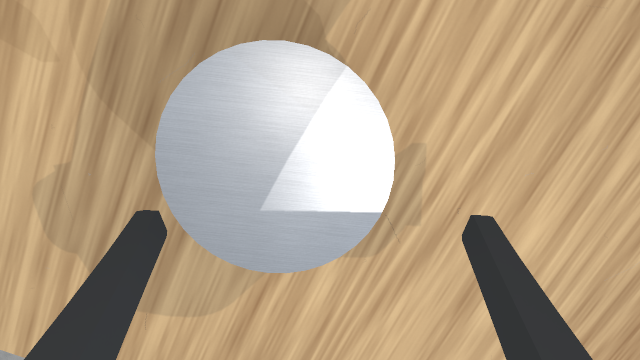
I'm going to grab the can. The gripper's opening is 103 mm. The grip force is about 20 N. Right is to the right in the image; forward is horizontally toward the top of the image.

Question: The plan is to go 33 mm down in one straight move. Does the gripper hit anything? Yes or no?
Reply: Yes
